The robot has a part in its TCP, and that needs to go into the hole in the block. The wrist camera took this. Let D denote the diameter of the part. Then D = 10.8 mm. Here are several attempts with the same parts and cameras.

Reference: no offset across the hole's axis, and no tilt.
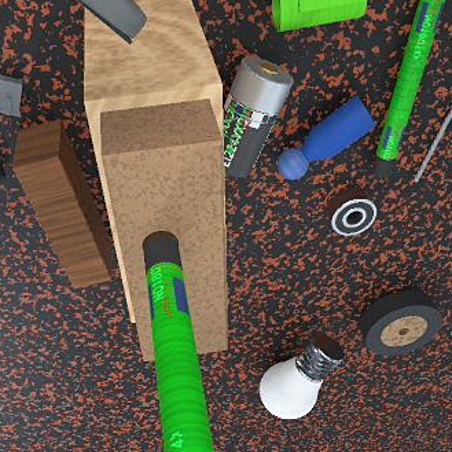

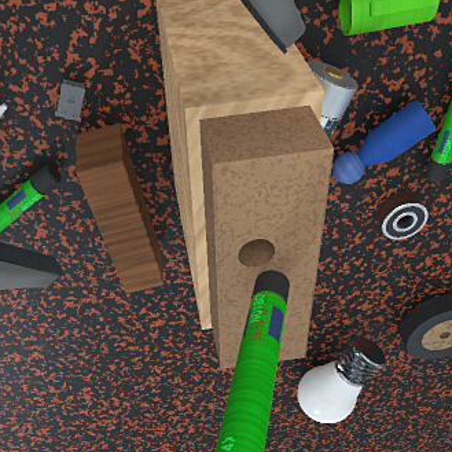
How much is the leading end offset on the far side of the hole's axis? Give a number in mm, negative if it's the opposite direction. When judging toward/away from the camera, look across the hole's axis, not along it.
12
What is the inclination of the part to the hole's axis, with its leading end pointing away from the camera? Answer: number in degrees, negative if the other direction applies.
13.9
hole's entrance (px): (256, 253)

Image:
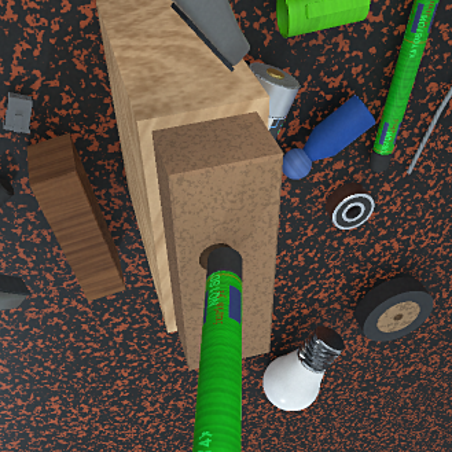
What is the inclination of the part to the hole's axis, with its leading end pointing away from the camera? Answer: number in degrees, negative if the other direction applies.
8.8
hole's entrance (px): (216, 257)

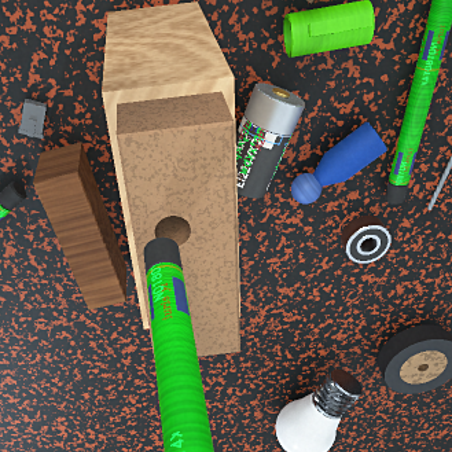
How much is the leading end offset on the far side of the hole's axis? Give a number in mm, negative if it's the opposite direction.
2
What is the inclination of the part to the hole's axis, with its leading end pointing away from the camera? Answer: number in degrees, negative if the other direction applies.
-7.0
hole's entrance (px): (172, 231)

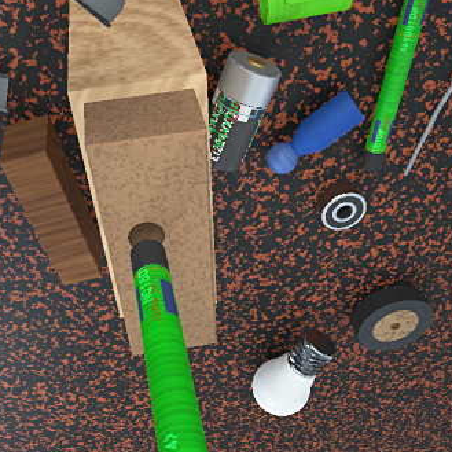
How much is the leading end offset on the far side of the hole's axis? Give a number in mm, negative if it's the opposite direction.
3
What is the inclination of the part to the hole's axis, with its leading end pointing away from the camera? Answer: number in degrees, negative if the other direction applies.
0.1
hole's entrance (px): (146, 236)
